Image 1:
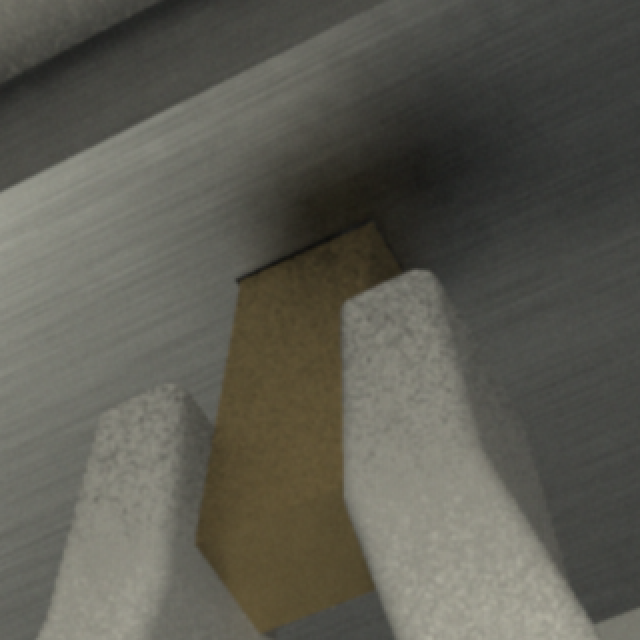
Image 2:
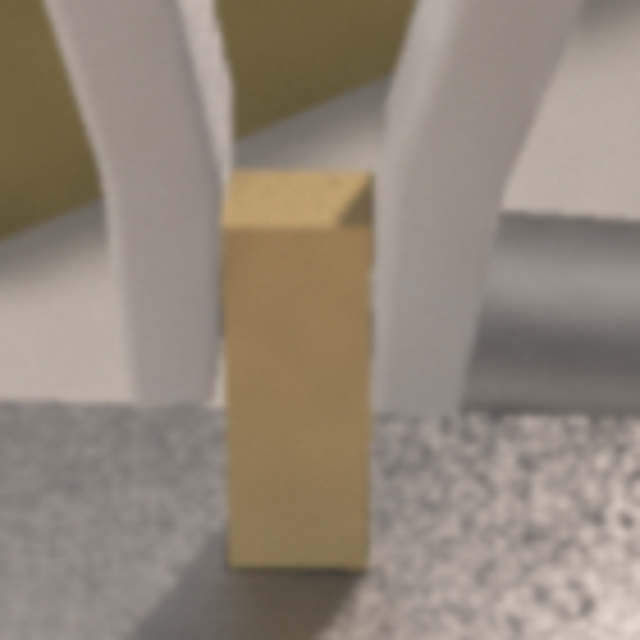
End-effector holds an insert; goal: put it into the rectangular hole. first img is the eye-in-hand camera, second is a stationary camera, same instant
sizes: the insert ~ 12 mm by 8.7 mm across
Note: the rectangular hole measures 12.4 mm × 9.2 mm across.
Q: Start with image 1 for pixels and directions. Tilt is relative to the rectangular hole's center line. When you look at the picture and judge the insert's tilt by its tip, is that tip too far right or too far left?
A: The tip is too far right.

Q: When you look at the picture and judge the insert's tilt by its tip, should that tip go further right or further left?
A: The tip should go further left.
